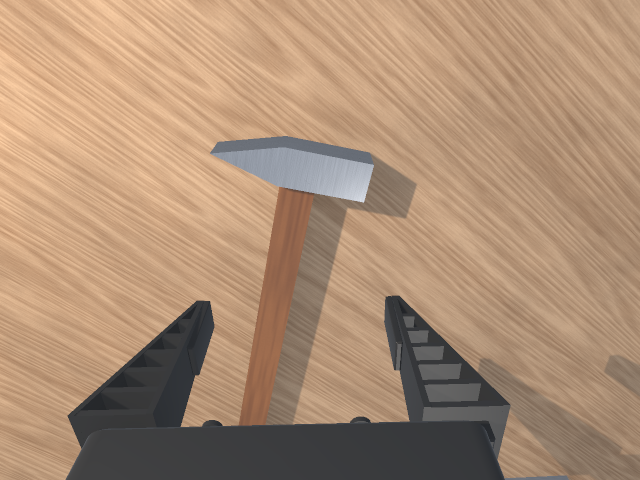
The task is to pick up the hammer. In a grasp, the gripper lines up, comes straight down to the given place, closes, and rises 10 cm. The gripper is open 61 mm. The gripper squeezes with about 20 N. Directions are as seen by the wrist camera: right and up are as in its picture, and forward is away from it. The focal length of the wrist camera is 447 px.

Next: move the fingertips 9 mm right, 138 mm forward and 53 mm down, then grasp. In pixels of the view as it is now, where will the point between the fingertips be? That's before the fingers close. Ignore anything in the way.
[322, 358]

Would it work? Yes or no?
No

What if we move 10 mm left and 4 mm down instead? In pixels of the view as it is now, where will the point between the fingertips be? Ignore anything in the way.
[268, 321]

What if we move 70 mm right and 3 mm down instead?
[495, 320]

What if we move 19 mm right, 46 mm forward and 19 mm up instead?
[345, 252]

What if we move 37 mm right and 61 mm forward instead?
[378, 291]

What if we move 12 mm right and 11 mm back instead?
[333, 316]

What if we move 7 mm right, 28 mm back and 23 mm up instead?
[318, 246]

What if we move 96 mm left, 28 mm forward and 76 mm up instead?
[72, 119]

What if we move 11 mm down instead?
[298, 342]
